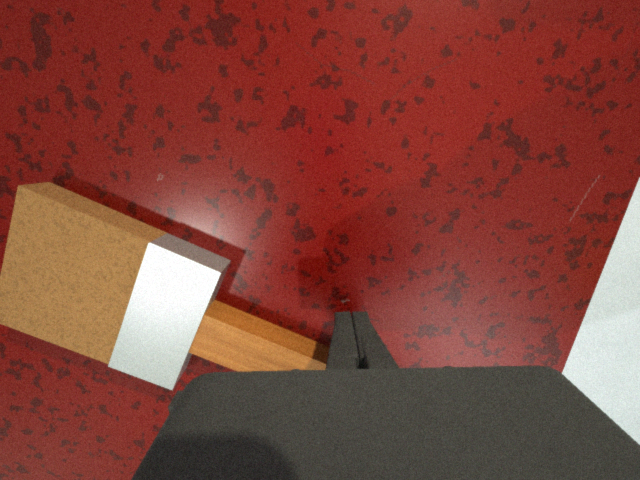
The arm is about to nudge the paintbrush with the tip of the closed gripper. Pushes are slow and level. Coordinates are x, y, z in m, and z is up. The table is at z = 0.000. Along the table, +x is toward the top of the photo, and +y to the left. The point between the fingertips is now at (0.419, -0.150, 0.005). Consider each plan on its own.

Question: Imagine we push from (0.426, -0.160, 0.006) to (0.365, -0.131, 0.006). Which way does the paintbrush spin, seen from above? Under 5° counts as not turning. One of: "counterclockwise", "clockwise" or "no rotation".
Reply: clockwise

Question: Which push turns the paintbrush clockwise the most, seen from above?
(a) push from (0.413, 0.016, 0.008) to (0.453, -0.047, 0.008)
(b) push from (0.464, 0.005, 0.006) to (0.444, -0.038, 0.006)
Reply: (a)

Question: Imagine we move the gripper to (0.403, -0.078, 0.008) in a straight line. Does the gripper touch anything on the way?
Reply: Yes

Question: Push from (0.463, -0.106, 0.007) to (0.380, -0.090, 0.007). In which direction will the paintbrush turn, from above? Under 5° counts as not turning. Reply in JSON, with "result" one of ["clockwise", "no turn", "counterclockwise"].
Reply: {"result": "clockwise"}

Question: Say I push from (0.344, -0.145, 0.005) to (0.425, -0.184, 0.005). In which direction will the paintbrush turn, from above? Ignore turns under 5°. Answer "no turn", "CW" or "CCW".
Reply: CCW

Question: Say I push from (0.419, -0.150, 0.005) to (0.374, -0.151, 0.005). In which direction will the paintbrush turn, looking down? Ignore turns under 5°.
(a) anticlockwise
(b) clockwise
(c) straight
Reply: b

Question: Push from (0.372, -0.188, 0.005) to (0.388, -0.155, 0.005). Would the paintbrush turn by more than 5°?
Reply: No.

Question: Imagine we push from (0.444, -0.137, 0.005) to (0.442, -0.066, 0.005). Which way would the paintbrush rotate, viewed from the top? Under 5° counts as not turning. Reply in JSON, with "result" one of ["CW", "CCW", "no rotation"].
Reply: {"result": "CCW"}

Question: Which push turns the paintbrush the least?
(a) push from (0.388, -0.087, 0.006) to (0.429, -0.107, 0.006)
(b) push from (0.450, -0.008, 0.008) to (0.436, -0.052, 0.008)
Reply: (b)
